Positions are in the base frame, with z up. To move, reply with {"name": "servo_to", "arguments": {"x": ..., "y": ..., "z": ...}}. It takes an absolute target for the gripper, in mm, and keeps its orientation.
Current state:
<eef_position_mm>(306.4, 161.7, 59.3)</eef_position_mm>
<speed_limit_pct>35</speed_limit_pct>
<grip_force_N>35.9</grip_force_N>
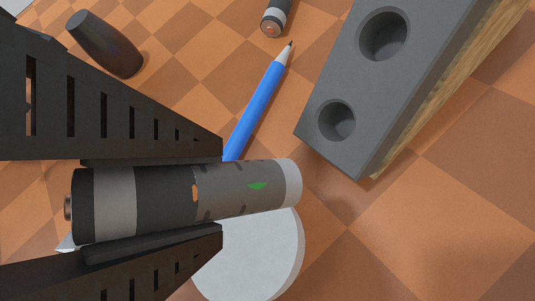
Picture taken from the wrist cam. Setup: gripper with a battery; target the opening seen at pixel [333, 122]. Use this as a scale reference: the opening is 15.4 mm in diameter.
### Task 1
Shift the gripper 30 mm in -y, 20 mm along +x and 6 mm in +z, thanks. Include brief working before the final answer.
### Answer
Now at (306.4, 161.7, 59.3)
Move by (20.0, -30.0, 6.0)
x: 306.4 + 20.0 = 326.4
y: 161.7 - 30.0 = 131.7
z: 59.3 + 6.0 = 65.3
Answer: {"name": "servo_to", "arguments": {"x": 326.4, "y": 131.7, "z": 65.3}}
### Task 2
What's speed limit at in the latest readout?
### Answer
35%
